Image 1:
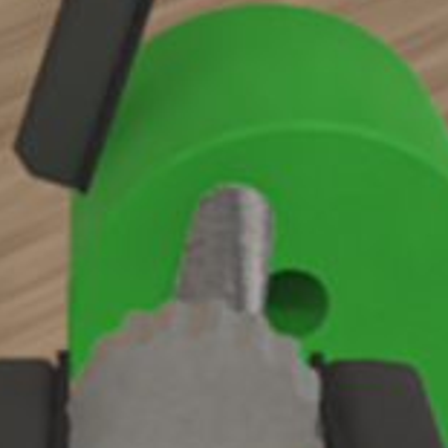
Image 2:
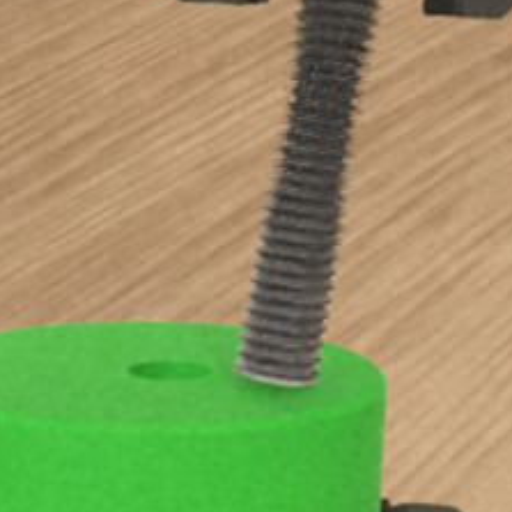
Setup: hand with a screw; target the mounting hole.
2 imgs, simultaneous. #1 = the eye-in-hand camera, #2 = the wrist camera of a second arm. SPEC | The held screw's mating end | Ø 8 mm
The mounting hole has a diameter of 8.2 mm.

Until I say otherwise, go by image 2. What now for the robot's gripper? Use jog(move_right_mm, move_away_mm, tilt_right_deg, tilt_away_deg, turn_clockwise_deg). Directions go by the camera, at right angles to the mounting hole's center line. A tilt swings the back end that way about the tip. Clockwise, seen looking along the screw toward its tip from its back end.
jog(-9.8, 6.3, -9, -1, 0)
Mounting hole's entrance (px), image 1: (288, 305)
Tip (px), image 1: (233, 220)
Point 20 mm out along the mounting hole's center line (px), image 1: (311, 408)
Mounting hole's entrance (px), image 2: (170, 370)
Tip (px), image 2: (275, 377)
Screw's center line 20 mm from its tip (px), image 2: (314, 157)
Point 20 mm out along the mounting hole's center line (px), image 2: (171, 159)
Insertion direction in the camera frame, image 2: [0.01, 0.96, 0.28]
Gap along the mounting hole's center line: 1 mm
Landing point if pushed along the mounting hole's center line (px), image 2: (274, 388)
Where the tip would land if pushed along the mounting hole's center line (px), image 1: (232, 215)
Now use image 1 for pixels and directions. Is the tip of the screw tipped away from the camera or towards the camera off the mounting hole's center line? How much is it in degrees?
4 deg away
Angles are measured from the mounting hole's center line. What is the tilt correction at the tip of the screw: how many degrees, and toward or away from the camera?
4° toward the camera
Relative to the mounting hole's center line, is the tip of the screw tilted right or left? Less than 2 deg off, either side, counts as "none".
Right
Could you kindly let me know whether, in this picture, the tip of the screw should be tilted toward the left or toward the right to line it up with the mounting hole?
The tip should be tilted toward the left.
